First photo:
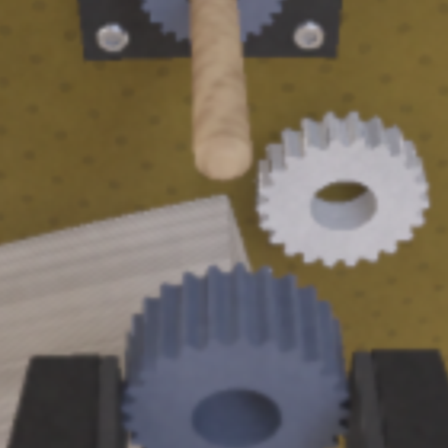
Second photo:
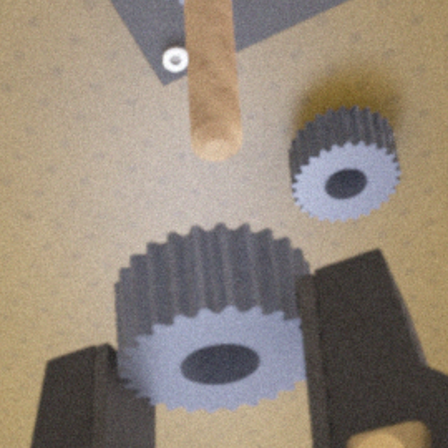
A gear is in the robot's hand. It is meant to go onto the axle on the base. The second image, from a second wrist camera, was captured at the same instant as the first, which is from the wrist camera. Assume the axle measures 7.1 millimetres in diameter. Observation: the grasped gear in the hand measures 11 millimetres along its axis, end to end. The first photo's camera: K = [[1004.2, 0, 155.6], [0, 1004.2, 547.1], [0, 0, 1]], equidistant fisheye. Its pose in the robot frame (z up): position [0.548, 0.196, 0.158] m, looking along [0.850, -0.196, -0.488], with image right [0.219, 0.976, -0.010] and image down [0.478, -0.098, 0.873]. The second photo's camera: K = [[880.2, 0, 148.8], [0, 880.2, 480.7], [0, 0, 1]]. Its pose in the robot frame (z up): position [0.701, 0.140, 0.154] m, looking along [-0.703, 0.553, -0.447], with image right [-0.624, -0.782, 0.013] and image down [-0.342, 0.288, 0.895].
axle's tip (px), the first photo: x=223, y=166
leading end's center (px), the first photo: x=234, y=345
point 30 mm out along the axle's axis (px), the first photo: x=233, y=350
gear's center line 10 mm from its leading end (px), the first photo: x=236, y=414
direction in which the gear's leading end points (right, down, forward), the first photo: [0.03, -0.83, 0.55]
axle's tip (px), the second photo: x=217, y=150
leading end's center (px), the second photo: x=211, y=287
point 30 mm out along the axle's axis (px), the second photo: x=228, y=331
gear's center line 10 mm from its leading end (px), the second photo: x=219, y=359
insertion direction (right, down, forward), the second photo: [-0.01, -0.89, 0.45]
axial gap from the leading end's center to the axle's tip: 26 mm
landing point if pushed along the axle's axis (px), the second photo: x=202, y=131
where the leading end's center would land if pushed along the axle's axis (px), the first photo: x=226, y=190

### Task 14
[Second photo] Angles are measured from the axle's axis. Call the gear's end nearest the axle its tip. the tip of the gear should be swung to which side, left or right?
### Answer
right

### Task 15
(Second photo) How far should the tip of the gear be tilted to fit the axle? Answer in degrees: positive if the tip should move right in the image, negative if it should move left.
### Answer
+2°

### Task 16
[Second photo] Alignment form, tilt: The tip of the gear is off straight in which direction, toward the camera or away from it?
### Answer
The tip is off straight by 4° toward the camera.

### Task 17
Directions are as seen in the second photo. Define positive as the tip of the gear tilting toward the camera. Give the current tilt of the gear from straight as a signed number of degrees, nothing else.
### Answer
4

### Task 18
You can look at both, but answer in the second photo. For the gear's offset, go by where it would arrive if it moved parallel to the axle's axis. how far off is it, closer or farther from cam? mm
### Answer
closer, 3 mm

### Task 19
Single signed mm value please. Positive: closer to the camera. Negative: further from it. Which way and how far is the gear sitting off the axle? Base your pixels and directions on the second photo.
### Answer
3

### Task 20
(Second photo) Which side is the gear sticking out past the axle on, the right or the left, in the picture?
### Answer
left

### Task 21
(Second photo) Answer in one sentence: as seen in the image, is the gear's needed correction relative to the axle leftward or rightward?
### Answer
Its needed correction is rightward.

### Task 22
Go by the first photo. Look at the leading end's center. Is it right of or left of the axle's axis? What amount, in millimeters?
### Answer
0 mm
